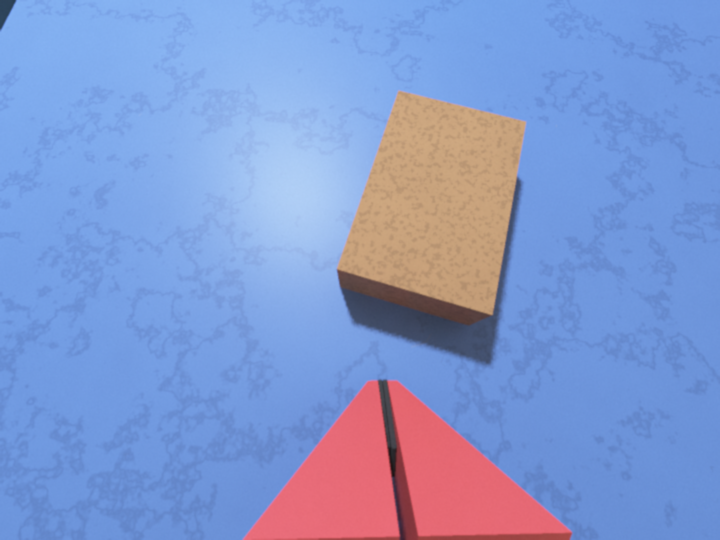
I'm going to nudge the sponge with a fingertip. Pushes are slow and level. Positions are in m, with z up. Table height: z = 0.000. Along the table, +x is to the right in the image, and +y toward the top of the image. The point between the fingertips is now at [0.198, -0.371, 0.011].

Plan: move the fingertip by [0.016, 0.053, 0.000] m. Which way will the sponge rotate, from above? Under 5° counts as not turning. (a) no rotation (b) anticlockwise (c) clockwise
a

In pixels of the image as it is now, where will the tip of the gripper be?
[415, 259]

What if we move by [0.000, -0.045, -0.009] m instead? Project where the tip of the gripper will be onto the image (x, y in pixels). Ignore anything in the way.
[383, 524]

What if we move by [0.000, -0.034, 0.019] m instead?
[389, 520]
